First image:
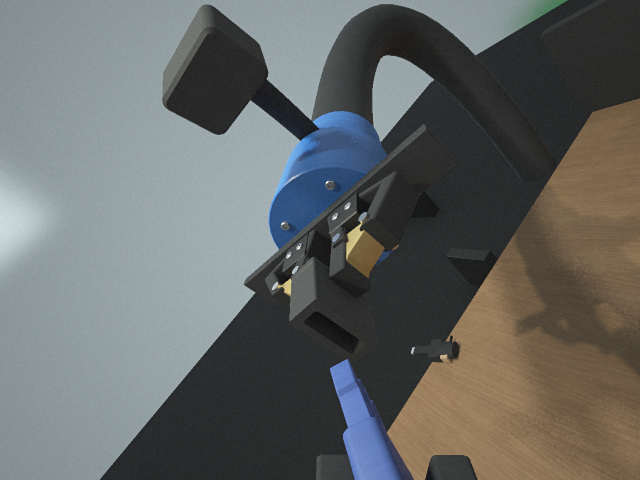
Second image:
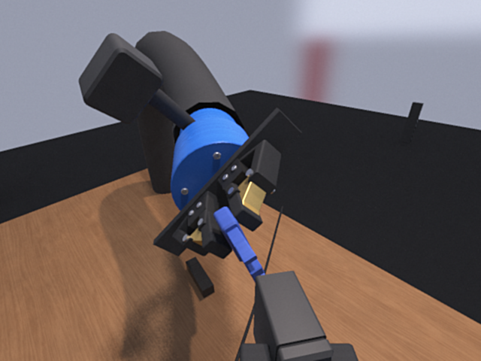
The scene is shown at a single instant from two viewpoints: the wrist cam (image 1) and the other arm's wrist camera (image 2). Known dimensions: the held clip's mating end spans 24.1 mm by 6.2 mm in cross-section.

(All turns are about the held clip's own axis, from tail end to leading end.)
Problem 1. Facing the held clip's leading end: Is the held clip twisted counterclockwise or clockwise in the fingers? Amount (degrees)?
26° clockwise

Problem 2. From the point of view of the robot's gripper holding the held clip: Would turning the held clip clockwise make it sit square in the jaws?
Yes

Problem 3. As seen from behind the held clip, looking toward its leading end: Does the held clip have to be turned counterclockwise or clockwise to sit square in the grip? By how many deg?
26° clockwise

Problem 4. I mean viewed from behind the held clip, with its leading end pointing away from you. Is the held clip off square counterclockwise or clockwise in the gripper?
Counterclockwise
